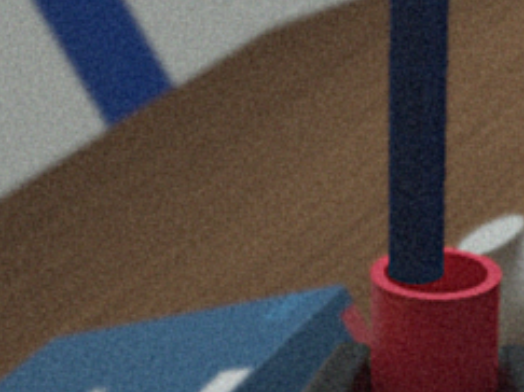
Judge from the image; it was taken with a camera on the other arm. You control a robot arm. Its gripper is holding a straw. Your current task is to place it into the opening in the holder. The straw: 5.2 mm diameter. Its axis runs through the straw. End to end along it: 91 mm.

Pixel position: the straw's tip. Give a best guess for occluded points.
x=416, y=272
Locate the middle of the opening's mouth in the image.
x=435, y=271
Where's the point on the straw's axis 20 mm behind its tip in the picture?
x=418, y=64
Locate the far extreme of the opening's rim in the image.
x=436, y=251
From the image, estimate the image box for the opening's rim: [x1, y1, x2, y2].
[383, 251, 488, 293]
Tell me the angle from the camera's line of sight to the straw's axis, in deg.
64 degrees
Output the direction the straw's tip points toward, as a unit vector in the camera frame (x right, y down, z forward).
[-0.02, 0.94, 0.35]
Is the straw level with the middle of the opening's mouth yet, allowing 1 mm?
No
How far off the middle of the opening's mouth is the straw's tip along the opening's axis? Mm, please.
2.9 mm
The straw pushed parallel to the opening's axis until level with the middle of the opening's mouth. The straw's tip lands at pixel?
x=415, y=301
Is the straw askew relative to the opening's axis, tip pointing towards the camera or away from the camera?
Away
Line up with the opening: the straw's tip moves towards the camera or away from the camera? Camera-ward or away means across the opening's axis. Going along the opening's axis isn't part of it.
Away
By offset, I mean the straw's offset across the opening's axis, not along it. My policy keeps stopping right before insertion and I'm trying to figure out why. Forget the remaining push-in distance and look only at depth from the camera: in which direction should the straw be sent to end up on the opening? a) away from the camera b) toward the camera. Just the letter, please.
a
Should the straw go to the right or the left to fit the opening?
It should go to the right.
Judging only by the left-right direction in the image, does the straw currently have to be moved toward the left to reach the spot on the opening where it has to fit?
No
